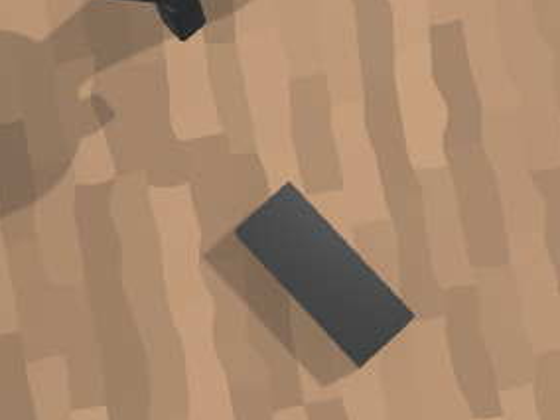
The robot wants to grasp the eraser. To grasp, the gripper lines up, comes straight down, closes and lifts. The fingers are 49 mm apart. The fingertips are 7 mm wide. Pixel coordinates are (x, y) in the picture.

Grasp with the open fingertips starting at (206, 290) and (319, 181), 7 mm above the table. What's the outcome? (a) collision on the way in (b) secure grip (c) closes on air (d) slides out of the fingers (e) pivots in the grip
b
